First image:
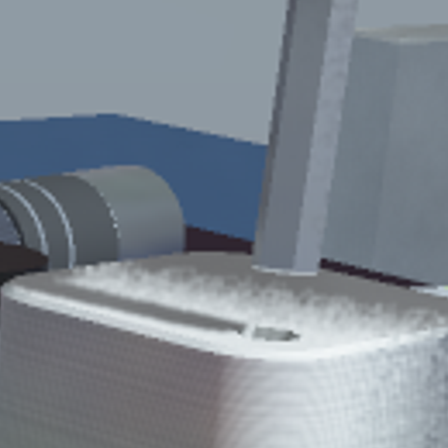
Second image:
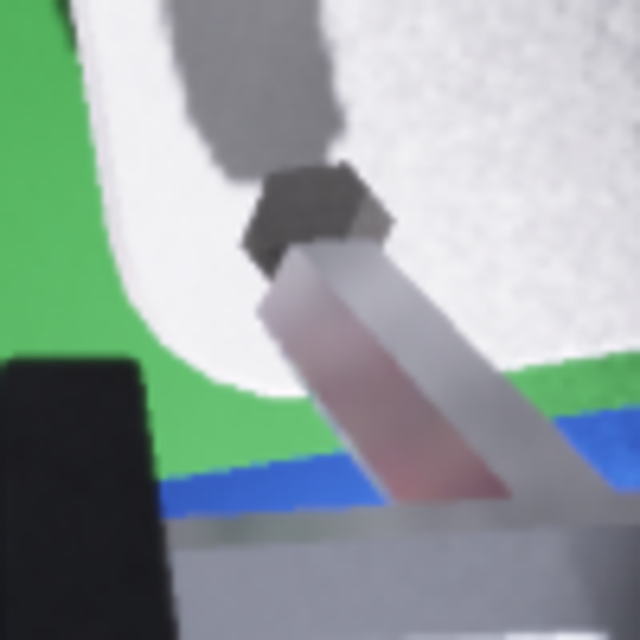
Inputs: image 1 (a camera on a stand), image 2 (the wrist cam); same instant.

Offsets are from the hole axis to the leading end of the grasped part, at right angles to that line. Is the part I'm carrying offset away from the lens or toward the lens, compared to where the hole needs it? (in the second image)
It's offset away from the lens.
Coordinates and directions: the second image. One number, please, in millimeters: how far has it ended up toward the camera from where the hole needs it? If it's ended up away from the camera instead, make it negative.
-1.5 mm
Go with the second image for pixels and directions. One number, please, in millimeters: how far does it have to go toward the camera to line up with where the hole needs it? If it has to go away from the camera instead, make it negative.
+1.5 mm
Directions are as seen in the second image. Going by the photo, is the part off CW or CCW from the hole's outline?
It's off 8° CW.
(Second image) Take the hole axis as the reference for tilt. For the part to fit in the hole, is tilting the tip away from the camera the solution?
No
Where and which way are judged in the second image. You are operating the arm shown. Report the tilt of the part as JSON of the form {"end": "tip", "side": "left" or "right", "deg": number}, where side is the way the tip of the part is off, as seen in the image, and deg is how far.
{"end": "tip", "side": "left", "deg": 7}
